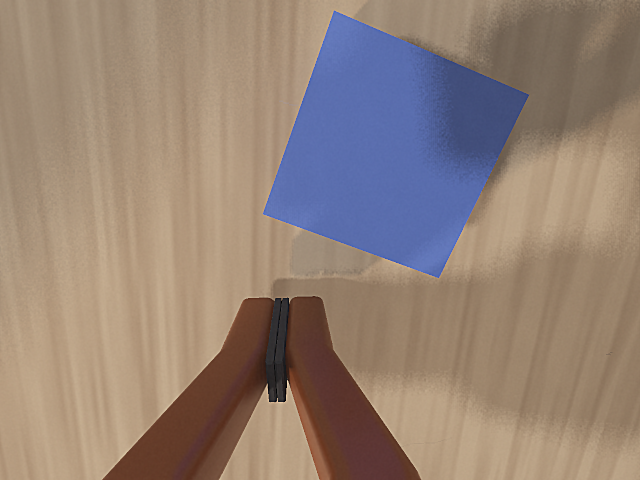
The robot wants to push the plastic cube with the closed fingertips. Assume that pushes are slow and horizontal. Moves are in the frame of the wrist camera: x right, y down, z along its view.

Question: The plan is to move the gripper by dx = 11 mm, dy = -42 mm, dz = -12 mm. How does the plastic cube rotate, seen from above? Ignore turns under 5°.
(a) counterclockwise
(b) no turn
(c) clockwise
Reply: c

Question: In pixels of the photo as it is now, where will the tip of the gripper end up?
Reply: (320, 155)

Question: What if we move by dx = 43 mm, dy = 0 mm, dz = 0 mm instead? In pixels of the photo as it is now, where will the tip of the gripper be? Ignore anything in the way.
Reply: (436, 315)
